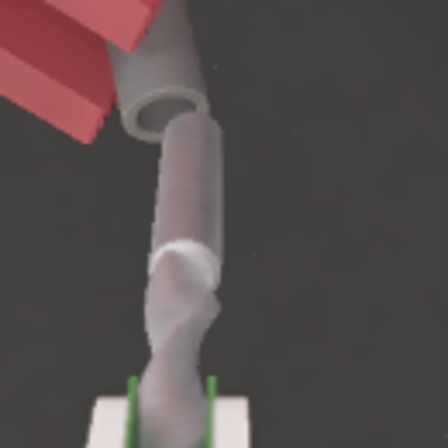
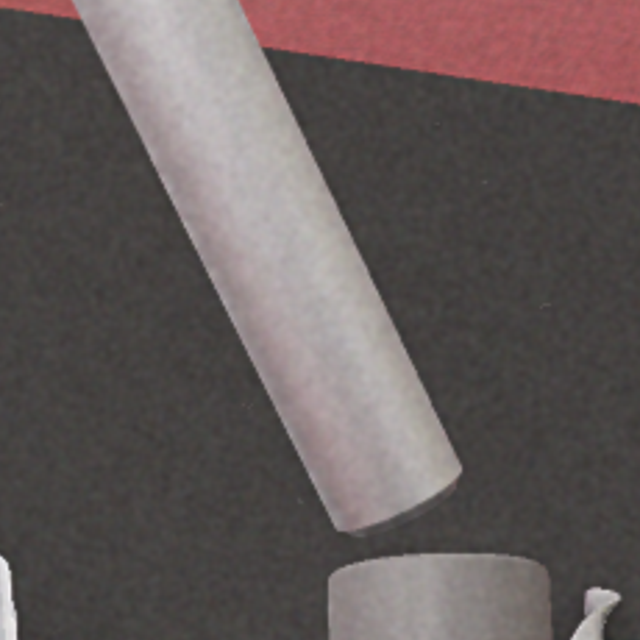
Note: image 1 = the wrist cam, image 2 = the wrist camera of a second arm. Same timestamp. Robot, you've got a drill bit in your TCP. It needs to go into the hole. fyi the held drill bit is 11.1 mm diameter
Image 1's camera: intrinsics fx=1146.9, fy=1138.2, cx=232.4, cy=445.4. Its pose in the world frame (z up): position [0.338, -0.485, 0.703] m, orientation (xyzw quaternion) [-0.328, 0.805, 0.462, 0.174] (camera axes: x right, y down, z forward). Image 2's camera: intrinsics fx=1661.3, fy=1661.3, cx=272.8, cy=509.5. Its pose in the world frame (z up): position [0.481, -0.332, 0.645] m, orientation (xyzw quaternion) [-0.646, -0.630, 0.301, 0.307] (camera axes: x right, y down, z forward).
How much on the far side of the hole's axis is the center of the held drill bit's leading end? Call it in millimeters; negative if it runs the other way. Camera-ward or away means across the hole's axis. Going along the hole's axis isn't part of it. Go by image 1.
0

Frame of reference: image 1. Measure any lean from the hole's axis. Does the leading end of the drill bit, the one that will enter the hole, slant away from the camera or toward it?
away
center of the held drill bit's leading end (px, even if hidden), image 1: (193, 137)
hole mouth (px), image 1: (167, 117)
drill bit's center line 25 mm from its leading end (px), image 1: (189, 200)
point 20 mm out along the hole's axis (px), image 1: (187, 208)
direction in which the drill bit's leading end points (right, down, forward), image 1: [0.00, -0.64, 0.77]
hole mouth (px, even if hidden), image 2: (437, 573)
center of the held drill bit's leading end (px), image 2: (404, 509)
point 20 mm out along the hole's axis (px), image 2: (426, 325)
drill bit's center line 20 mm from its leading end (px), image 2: (293, 283)
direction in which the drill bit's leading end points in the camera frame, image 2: [0.44, 0.88, 0.18]
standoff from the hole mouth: 6 mm
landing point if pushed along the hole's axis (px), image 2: (406, 581)
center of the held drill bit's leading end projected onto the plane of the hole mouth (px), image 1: (187, 111)
